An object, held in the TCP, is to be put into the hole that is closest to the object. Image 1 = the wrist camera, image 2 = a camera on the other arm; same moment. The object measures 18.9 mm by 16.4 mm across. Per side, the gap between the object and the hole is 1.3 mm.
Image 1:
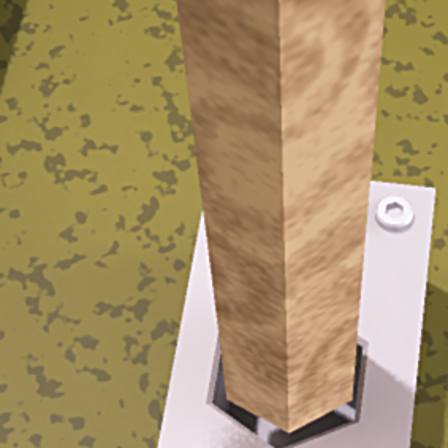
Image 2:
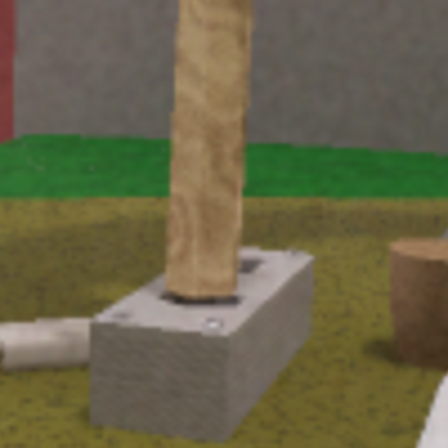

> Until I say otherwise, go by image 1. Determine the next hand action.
Turn the object 7° clockwise, as seen from its tail end. Then guide it straight in.
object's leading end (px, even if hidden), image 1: (289, 370)
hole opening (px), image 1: (288, 372)
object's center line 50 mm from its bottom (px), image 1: (285, 149)
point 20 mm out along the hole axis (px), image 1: (288, 299)
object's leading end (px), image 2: (201, 292)
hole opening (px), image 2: (202, 297)
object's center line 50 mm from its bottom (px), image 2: (212, 89)
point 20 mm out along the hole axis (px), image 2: (205, 217)
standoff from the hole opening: 1 mm
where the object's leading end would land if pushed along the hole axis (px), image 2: (201, 296)
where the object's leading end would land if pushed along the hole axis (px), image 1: (289, 374)
